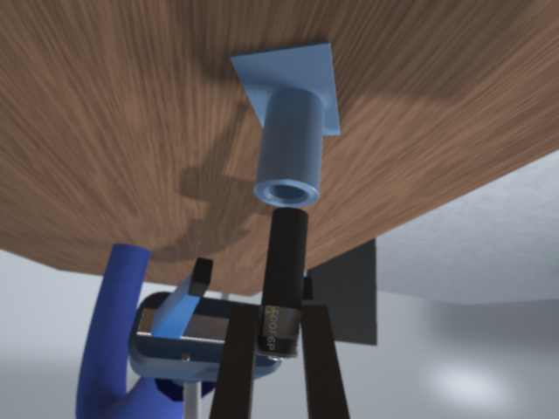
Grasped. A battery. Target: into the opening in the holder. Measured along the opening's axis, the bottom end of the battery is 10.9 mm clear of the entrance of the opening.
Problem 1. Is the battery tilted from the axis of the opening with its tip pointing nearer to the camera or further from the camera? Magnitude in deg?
0 deg

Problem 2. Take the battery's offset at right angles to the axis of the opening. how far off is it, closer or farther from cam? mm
closer, 2 mm

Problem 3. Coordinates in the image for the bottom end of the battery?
(290, 213)

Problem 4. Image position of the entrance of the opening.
(285, 195)

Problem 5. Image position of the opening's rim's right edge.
(304, 197)

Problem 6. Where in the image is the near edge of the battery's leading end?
(291, 206)

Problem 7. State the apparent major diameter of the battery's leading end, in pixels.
36

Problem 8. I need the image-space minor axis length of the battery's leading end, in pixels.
13

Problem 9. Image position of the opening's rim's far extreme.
(285, 202)

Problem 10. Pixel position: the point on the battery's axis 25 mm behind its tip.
(285, 262)

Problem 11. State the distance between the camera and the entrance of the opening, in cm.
15.7 cm

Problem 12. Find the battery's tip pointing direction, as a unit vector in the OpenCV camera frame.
[0.11, -0.92, 0.37]

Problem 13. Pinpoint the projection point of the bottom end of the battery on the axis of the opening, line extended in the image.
(283, 214)

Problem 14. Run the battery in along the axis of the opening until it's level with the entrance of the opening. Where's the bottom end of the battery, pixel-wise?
(292, 193)

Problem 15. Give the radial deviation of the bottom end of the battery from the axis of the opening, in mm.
4
